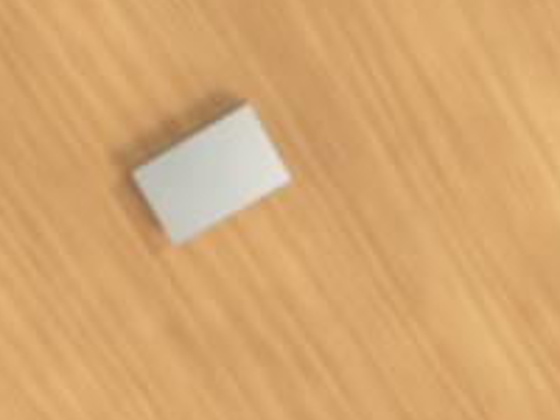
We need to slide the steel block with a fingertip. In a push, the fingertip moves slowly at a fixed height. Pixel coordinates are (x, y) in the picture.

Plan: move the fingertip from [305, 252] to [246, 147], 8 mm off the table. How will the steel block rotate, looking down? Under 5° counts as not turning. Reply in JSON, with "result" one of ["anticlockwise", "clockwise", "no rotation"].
{"result": "anticlockwise"}
